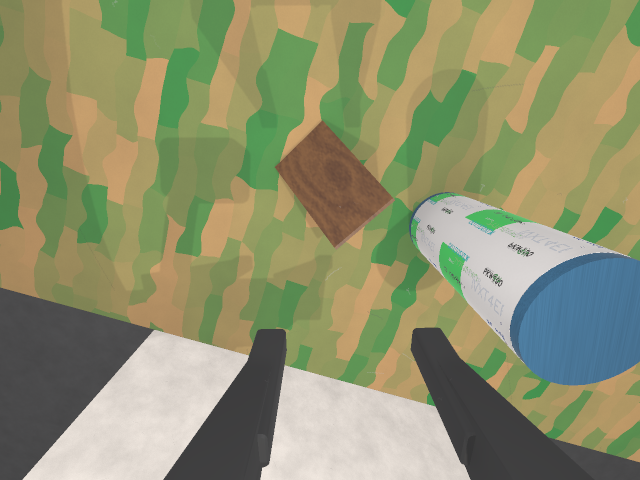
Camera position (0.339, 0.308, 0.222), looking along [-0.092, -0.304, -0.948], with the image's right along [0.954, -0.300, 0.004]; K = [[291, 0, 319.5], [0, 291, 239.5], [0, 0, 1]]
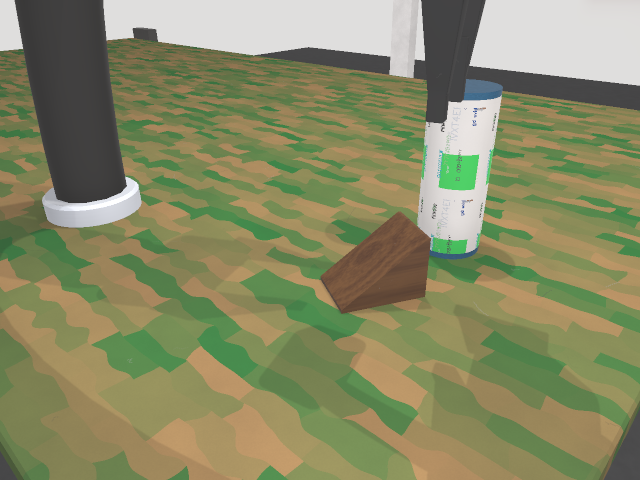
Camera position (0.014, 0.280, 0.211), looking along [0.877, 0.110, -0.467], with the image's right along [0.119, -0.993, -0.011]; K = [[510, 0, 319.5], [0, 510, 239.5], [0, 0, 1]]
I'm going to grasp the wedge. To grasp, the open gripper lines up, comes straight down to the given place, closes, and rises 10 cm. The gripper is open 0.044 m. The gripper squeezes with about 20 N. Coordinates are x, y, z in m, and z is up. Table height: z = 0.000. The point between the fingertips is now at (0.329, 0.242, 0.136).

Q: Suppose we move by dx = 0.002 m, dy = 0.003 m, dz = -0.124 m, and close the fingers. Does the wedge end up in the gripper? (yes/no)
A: no

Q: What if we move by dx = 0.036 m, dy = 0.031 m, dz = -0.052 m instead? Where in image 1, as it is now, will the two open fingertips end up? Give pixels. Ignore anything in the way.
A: (346, 199) and (438, 199)

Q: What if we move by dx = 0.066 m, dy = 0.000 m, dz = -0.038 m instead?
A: (431, 249) and (527, 249)

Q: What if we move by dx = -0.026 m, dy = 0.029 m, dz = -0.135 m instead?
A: (260, 206) and (317, 206)

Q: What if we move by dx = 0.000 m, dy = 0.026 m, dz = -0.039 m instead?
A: (276, 239) and (373, 238)

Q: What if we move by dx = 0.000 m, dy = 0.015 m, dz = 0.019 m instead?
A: (261, 341) and (420, 340)

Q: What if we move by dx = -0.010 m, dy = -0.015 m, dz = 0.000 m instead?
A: (274, 380) and (392, 379)

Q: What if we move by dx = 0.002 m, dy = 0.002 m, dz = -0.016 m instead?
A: (294, 309) and (403, 308)

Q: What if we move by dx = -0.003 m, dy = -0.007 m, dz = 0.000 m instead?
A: (285, 357) and (407, 356)
